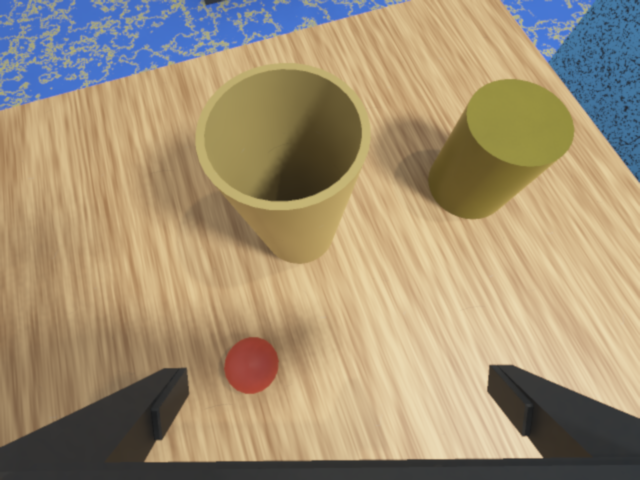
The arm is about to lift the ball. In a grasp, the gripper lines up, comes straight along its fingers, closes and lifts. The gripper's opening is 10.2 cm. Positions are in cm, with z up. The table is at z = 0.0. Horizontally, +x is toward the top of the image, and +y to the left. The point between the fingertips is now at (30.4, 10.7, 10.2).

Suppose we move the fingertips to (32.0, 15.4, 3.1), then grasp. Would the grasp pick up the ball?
No
